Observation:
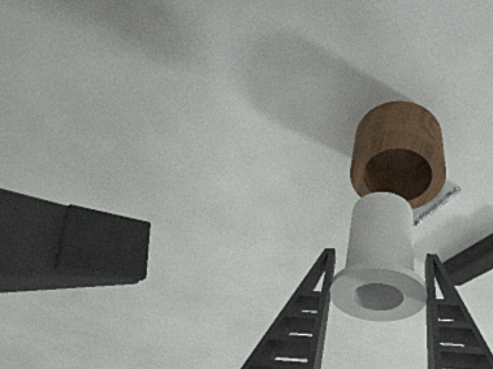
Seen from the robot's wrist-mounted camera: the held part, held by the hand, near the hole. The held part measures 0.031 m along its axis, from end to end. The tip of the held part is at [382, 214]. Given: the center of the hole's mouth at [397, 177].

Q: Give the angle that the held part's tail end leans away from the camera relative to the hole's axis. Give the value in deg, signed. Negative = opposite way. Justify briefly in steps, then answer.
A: Tip at [382, 214]
30 mm back along its center line: [378, 293]
If it were straight, that would be at [377, 293]
The difference has a component of 0.0 px farther from the camera
At about 2.01 px/mm, that's 0.0 / 2.01 = 0.0 mm
Its tail end leans asin(0.0 / 30) = 0° that way
Answer: 0
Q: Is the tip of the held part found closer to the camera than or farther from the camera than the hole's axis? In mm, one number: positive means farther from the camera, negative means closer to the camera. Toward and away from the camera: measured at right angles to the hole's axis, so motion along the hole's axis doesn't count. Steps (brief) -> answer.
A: Tip at [382, 214], hole at [397, 177]
Gap along the axis ≈ 17.1 mm
Pushed straight in, it lands at [384, 180]
Its miss has a component of 3.4 px farther from the camera
Scale that way ≈ 2.22 px/mm
Offset = 3.4 / 2.22 = 1.5 mm
Answer: 1.5
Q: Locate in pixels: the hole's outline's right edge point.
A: [432, 178]
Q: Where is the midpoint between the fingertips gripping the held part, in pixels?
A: [380, 255]
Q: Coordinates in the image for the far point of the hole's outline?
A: [396, 202]
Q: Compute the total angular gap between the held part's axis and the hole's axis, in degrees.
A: 0
